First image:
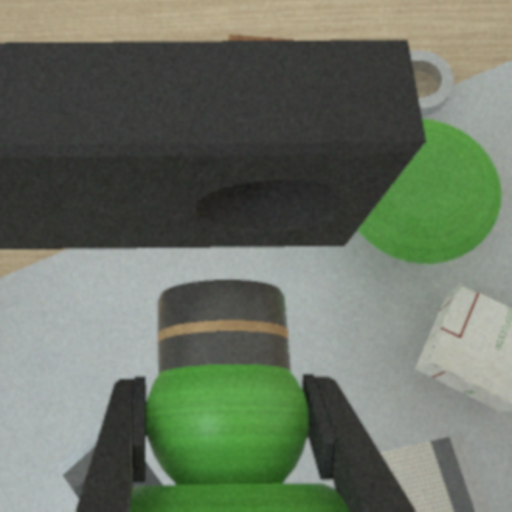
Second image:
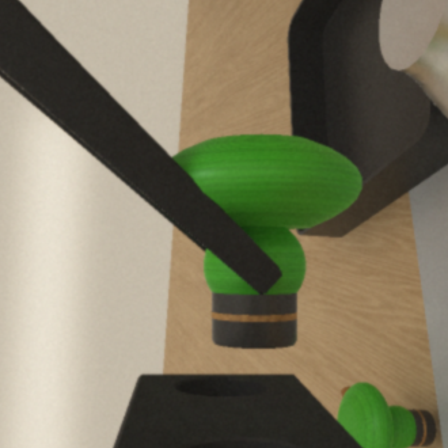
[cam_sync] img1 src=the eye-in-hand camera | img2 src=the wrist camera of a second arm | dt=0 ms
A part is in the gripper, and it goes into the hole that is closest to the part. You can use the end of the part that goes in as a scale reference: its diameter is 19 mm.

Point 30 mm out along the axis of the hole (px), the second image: [221, 258]
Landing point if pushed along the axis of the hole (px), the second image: [253, 392]
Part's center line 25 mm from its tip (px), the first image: [228, 478]
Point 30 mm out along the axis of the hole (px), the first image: [285, 425]
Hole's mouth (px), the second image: [221, 386]
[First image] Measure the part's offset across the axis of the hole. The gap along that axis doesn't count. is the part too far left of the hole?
yes
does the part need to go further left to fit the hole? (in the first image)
no
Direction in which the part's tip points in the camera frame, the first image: [-0.01, -0.90, 0.43]
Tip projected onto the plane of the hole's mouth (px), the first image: [217, 223]
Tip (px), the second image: [254, 343]
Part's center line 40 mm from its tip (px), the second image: [254, 163]
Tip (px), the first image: [220, 294]
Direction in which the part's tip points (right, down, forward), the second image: [0.00, 1.00, 0.03]
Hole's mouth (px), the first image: [269, 208]
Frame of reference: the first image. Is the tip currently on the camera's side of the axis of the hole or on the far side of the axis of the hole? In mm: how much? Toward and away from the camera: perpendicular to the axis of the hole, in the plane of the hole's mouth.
Far side, 6 mm
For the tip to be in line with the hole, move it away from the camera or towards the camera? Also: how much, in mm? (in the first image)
Towards, 6 mm
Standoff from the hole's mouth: 11 mm
